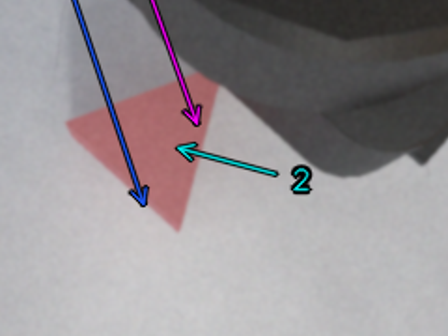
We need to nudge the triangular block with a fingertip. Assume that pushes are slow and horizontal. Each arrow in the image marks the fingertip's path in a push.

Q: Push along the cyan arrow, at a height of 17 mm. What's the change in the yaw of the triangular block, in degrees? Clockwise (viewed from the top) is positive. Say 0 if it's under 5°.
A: 0
